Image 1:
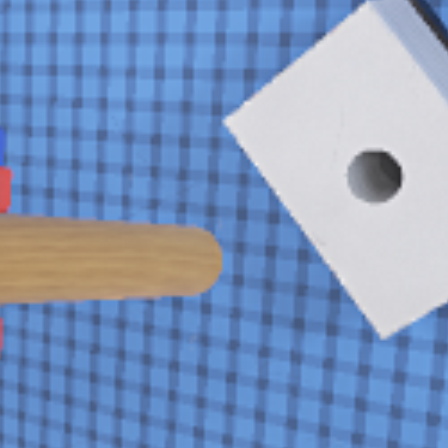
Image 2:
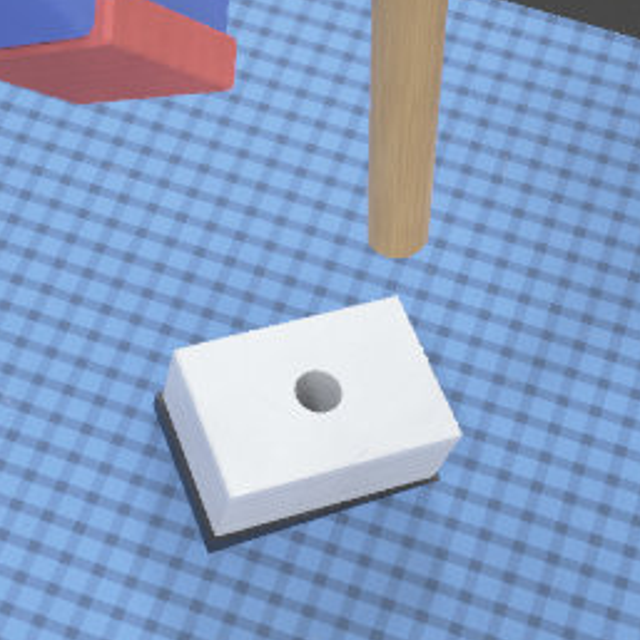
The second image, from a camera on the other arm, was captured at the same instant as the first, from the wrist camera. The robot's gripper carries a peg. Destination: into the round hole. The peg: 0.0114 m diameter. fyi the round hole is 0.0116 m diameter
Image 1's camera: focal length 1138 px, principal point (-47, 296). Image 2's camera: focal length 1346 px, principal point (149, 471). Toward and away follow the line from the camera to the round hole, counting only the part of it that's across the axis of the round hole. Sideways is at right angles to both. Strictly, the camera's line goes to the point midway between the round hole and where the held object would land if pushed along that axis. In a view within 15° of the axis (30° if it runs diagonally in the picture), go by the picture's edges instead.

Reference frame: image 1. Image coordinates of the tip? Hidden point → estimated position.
(189, 260)

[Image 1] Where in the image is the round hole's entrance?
(374, 176)

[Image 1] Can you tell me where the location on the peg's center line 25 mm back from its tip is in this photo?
(116, 260)

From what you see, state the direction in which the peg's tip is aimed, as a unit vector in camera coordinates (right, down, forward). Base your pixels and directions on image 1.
[0.60, -0.02, 0.80]

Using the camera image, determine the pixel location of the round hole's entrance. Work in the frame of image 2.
(318, 391)

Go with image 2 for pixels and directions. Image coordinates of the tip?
(397, 233)

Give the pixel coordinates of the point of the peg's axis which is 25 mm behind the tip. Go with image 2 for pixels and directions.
(402, 140)

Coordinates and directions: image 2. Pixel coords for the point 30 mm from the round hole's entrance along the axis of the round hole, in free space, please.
(347, 326)

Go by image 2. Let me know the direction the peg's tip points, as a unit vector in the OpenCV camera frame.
[0.13, 0.48, 0.87]

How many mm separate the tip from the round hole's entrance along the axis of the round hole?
74.6 mm

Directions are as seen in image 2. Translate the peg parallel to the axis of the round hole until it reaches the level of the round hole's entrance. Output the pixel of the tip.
(313, 415)

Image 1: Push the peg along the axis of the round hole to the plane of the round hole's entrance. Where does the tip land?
(342, 179)

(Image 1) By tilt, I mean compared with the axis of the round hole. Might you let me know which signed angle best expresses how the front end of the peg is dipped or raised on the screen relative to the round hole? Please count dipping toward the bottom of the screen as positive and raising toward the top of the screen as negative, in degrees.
+11.8°

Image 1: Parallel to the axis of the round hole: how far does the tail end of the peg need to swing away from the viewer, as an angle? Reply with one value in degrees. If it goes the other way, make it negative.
7.0

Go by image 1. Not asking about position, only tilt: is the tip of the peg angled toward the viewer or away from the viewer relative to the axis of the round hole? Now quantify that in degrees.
7.0° away

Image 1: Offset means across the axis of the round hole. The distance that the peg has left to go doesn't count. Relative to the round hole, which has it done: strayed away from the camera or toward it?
away

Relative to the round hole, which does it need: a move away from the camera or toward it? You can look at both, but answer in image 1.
toward
